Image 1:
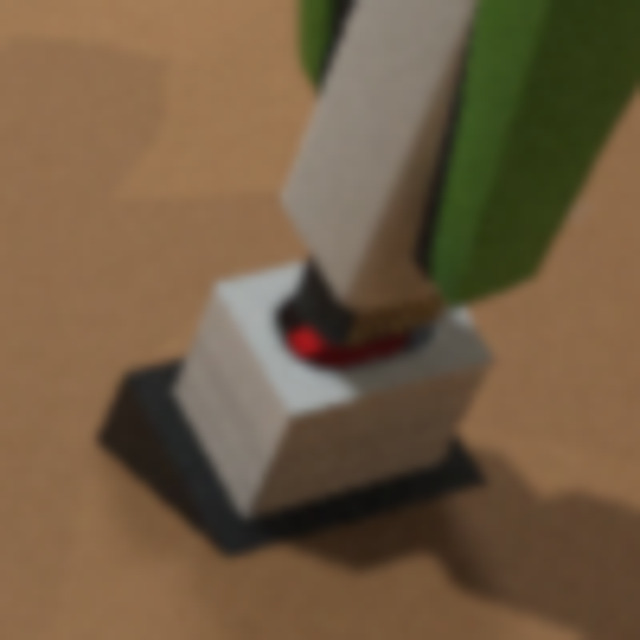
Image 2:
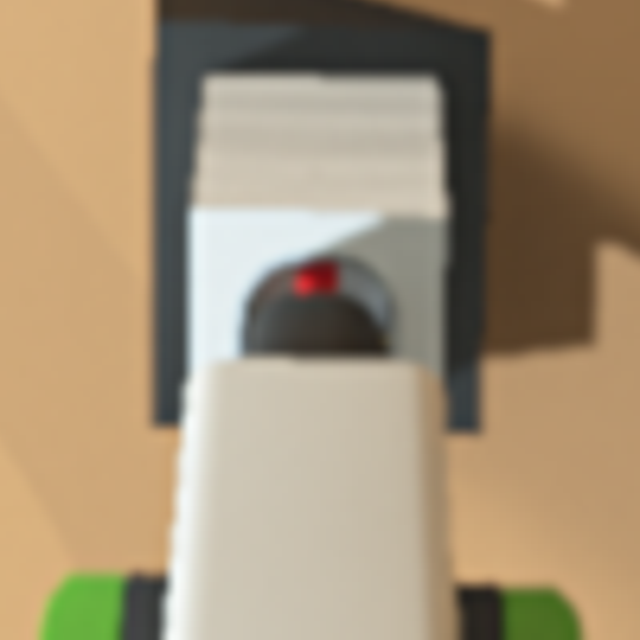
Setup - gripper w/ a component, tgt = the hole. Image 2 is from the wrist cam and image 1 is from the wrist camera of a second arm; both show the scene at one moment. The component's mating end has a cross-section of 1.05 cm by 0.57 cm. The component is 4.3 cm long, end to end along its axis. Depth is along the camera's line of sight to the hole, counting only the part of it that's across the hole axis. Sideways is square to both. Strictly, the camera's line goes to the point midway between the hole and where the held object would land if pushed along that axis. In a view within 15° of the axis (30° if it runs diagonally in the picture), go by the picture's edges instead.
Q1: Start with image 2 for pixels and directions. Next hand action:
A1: It's lined up and straight, so guide it straight in.
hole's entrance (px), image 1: (356, 322)
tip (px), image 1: (369, 302)
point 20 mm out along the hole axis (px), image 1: (457, 102)
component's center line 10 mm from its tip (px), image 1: (417, 196)
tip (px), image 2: (316, 401)
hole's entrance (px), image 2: (315, 379)
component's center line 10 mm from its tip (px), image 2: (313, 563)
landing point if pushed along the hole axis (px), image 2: (316, 372)
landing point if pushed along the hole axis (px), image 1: (360, 321)
